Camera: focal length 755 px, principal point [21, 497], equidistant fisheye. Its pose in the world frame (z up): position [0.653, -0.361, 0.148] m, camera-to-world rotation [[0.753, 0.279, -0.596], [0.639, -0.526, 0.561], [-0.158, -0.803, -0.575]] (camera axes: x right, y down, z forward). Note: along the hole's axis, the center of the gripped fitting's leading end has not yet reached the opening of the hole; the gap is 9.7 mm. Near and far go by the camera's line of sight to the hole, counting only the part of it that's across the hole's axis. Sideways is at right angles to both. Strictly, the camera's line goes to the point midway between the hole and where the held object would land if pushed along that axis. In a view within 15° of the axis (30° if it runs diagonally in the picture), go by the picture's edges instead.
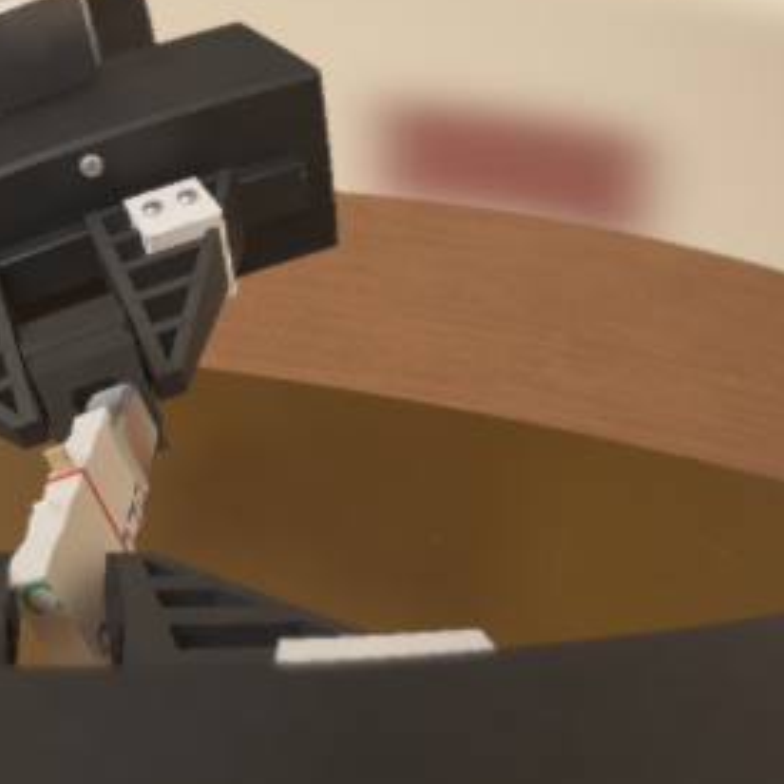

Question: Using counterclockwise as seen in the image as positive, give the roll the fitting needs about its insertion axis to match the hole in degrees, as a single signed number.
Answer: -8
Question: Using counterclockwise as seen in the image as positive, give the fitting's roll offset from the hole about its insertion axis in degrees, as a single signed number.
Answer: 8
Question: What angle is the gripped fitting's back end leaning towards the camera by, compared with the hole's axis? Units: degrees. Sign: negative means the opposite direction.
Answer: -1
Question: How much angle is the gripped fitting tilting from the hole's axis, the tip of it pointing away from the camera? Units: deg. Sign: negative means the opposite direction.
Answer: -1
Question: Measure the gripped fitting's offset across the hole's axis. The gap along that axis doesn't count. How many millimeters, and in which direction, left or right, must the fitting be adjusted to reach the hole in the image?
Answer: 3.2 mm, left
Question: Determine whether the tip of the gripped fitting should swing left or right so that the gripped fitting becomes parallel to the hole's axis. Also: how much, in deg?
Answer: 18° left
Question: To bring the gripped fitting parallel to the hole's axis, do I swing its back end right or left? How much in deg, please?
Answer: 18° right
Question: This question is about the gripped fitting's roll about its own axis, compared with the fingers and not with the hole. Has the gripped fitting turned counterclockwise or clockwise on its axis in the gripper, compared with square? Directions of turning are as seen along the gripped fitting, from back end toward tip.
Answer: Counterclockwise
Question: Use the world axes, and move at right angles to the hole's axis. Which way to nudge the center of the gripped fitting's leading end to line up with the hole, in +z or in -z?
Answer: -z
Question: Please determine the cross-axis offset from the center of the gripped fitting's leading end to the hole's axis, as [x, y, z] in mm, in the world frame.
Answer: [-1.7, -2.1, -2.4]
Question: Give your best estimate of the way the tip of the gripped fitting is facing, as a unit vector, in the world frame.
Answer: [-0.44, 0.90, -0.08]
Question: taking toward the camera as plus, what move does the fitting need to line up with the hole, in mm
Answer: -1.8 mm
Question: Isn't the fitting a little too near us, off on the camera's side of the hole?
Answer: Yes
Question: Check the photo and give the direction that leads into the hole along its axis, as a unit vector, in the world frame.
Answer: [-0.67, 0.72, -0.17]
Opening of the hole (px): [102, 413]
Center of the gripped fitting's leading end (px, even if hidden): [124, 416]
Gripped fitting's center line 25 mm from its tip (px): [97, 500]
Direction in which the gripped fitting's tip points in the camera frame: [0.26, -0.53, 0.81]
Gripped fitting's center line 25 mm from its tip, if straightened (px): [151, 481]
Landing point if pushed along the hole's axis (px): [116, 397]
